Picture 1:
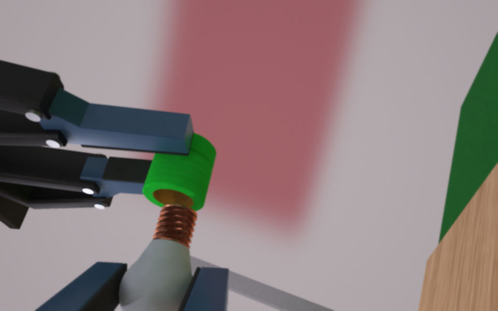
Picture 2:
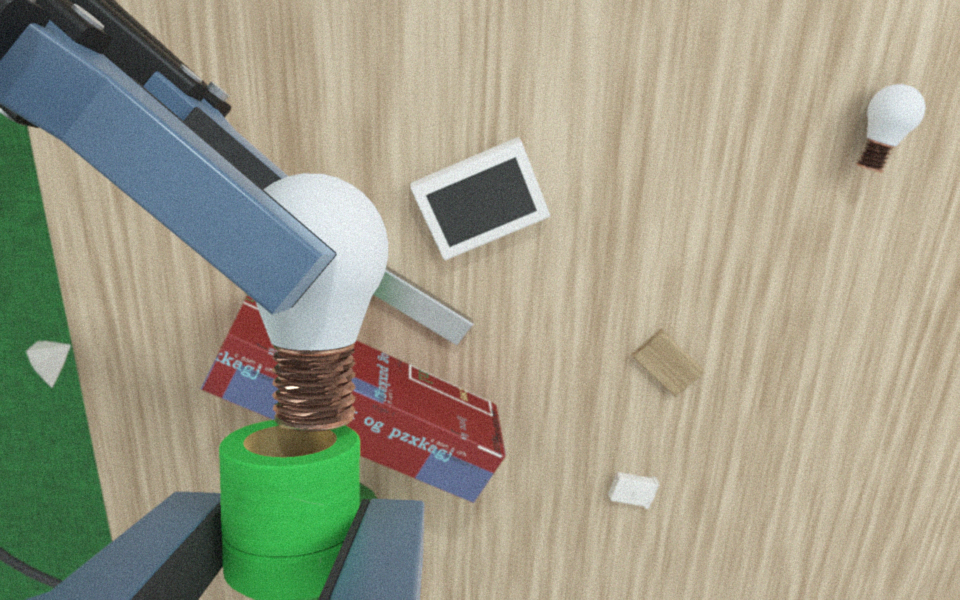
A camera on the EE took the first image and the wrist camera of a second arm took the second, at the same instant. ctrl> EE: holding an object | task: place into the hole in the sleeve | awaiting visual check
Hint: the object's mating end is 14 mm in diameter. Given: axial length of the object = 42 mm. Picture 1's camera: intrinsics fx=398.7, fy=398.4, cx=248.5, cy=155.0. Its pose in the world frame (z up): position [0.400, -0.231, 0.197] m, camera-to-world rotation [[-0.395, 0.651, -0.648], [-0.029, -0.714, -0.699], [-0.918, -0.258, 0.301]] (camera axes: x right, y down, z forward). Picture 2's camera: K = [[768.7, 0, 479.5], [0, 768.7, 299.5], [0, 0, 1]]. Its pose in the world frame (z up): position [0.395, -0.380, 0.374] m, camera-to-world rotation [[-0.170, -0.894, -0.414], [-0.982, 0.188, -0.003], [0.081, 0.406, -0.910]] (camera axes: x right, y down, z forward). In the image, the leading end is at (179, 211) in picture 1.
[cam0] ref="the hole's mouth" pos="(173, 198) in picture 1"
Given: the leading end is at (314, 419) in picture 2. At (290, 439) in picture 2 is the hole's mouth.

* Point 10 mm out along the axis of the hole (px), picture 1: (165, 224)
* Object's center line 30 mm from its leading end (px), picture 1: (157, 293)
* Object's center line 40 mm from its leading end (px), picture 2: (312, 184)
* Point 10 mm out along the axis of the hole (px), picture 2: (289, 383)
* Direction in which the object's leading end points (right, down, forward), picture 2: [-0.03, 0.98, 0.18]
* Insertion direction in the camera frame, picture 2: [-0.03, 0.98, 0.18]
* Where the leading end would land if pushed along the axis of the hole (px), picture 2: (314, 434)
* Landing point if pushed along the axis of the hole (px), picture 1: (181, 204)
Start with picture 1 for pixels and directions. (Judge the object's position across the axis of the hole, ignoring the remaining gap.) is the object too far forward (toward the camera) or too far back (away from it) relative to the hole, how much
too far back, 2.6 mm
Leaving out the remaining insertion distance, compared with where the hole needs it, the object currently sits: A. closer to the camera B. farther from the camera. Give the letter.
B
